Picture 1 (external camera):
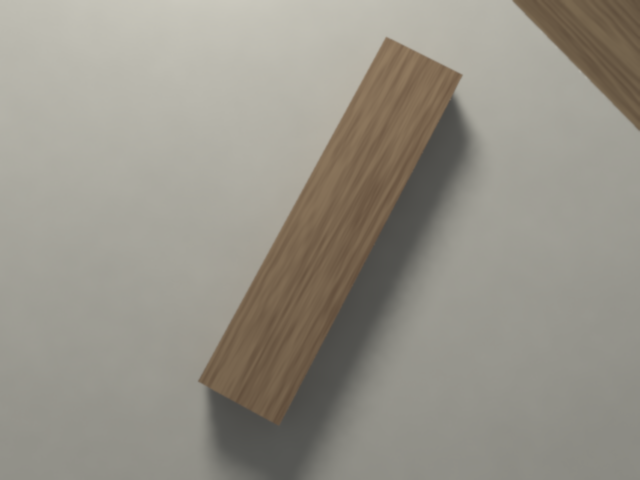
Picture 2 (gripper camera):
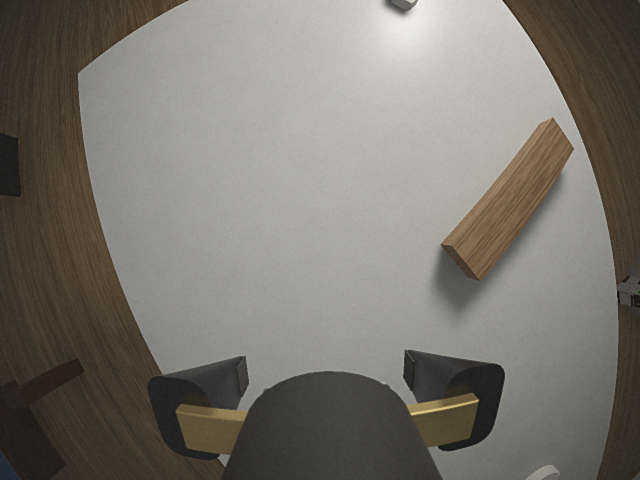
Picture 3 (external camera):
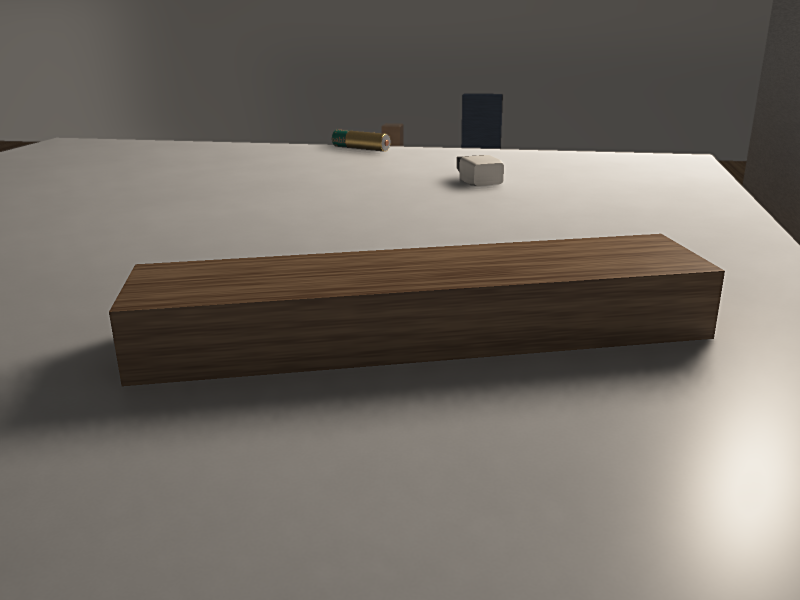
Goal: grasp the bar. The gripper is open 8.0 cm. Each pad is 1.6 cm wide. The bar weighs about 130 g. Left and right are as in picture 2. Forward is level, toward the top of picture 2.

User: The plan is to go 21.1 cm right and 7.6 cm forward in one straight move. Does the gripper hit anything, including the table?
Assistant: No.
